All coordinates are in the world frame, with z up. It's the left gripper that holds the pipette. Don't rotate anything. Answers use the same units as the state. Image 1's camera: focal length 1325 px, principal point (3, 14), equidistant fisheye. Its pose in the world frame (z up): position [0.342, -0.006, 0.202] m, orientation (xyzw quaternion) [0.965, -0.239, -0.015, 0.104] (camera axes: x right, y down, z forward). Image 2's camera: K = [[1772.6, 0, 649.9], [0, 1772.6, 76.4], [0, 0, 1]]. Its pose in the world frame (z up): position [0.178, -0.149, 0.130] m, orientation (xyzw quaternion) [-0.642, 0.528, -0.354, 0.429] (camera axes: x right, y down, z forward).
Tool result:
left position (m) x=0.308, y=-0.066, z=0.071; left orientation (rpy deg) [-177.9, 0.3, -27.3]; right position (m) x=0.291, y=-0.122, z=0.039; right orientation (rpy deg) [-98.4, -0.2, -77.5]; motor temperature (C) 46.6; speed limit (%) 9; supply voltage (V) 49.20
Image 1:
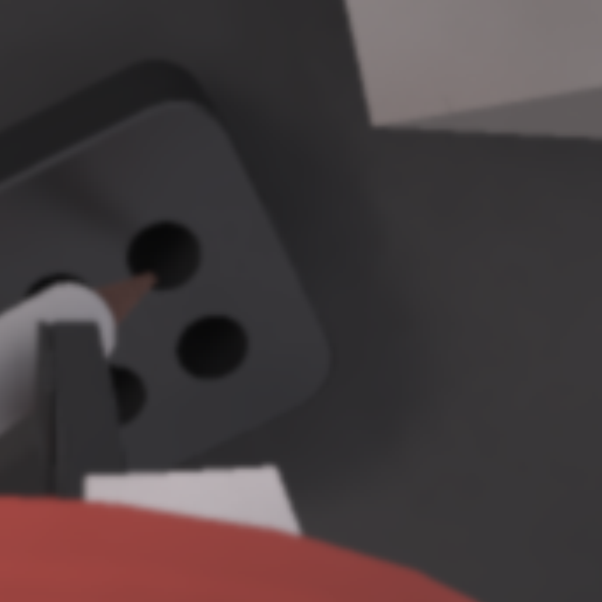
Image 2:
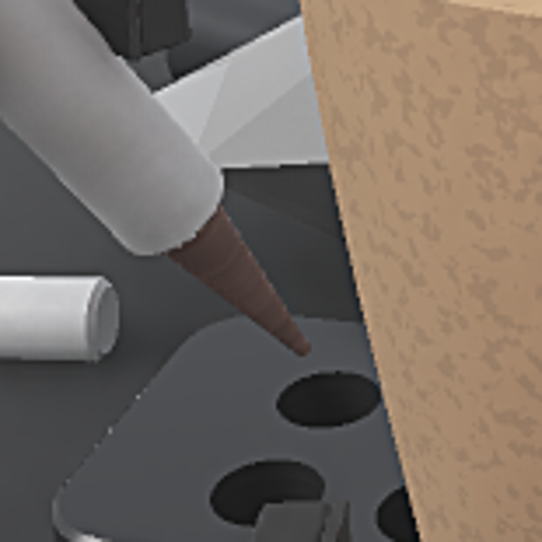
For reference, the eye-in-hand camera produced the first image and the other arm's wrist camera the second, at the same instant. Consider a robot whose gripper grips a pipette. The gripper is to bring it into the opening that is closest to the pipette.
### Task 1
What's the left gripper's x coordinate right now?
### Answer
0.308
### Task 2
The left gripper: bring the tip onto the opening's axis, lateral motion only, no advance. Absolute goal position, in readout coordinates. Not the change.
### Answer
x=0.311, y=-0.067, z=0.071
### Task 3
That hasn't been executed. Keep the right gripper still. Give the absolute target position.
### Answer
x=0.291, y=-0.122, z=0.039
